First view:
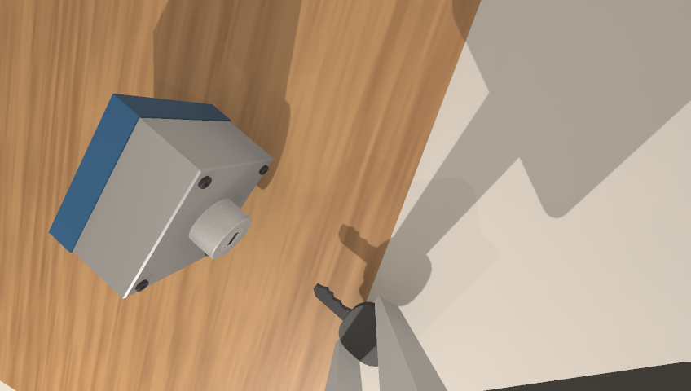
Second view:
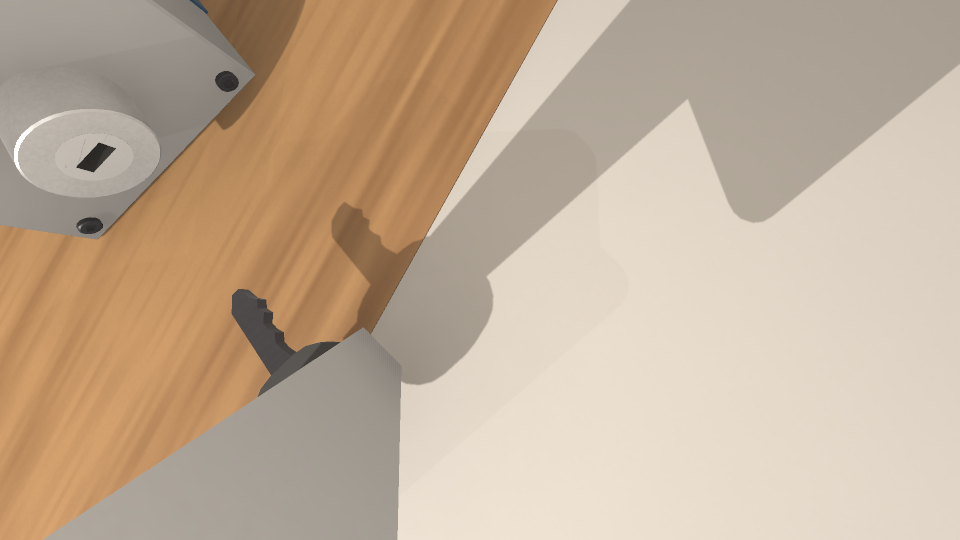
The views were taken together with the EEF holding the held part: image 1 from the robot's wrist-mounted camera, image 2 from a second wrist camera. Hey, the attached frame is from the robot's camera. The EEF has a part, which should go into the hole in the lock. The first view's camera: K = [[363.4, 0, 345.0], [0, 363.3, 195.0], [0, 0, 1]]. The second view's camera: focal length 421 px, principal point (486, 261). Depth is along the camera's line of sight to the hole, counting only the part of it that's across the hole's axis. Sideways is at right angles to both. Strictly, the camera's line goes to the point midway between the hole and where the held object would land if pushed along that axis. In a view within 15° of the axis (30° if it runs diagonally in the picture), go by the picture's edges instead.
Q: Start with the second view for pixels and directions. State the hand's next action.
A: Shift the part 9 mm to the left and 5 mm toward the viewer. Then push it straight in.
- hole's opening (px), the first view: (232, 238)
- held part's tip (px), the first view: (315, 285)
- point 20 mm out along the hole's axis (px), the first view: (267, 269)
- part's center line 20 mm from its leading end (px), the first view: (350, 316)
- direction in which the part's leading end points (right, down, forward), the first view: [-0.76, -0.63, 0.12]
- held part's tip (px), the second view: (240, 292)
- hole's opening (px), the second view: (96, 157)
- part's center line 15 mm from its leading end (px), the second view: (277, 349)
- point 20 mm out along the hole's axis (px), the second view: (138, 225)
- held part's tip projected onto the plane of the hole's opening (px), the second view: (152, 161)
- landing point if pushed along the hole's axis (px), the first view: (248, 227)
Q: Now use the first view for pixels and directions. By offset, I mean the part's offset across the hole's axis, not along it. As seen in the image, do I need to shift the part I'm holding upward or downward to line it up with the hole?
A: downward
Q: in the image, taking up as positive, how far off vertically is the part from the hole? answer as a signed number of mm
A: +8 mm
